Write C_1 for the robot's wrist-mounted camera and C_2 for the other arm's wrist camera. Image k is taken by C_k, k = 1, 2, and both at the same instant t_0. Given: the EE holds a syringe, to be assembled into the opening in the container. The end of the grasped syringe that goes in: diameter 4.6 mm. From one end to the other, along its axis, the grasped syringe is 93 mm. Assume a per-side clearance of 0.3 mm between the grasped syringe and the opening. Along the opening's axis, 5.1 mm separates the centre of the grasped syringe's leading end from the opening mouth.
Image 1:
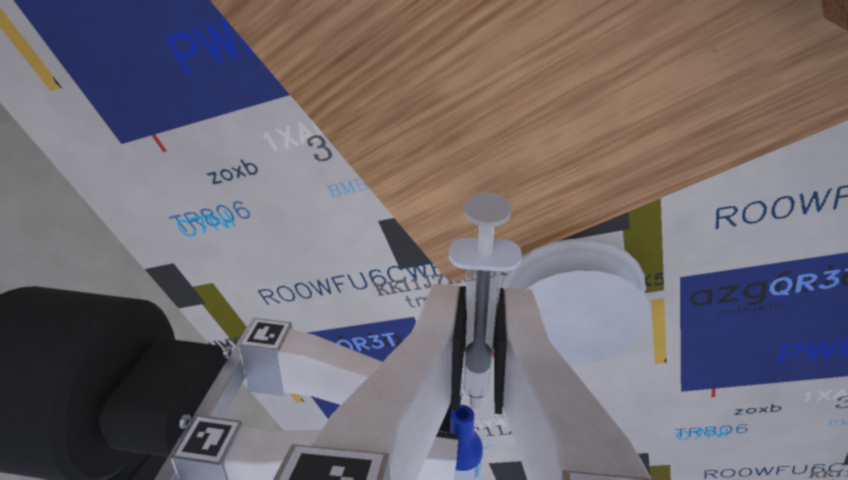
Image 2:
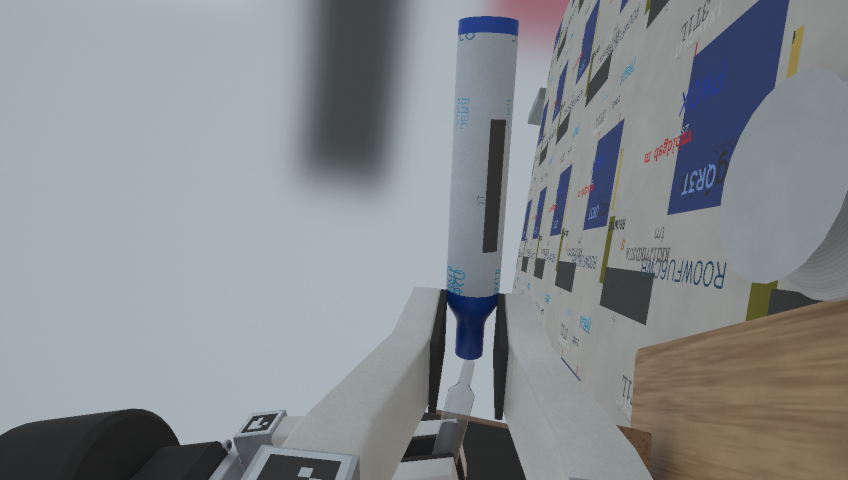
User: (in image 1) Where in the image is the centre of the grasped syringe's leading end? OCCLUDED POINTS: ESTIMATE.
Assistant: [475, 404]

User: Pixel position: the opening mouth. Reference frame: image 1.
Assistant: [462, 413]

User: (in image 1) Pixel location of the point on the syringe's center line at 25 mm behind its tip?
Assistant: [477, 366]

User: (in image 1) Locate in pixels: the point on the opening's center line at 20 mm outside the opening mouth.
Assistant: [463, 376]

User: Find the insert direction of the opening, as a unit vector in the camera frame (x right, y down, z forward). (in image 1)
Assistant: [0.03, 0.84, 0.54]

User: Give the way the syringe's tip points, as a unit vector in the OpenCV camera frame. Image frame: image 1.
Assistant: [0.04, 0.73, 0.68]

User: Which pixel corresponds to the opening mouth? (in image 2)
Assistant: [468, 353]

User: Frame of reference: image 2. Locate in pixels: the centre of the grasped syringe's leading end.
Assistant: [469, 361]

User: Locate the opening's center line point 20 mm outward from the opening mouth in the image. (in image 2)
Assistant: [465, 408]

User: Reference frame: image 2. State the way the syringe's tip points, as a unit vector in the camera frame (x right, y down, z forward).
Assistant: [0.20, -0.94, -0.28]

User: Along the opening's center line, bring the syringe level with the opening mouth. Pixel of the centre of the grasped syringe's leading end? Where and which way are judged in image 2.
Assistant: [470, 347]

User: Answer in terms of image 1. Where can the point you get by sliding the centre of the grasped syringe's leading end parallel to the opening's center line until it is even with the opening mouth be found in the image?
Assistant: [474, 413]

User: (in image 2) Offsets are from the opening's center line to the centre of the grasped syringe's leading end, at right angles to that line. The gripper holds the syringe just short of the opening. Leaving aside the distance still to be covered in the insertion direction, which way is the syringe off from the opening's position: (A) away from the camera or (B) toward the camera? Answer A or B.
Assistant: A

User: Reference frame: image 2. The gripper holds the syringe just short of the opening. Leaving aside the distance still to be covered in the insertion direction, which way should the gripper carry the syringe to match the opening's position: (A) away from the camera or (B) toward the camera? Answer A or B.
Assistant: B

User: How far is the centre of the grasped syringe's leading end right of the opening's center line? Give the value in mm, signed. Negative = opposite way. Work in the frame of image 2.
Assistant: 0.5

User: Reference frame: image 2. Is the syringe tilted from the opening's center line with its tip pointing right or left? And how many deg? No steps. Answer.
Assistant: Right, 10.0 degrees

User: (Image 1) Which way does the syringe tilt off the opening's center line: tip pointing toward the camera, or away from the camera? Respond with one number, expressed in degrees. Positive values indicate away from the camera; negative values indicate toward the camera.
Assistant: 10.0

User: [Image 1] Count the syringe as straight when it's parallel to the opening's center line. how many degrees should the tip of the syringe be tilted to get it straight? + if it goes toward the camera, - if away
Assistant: +10.0°
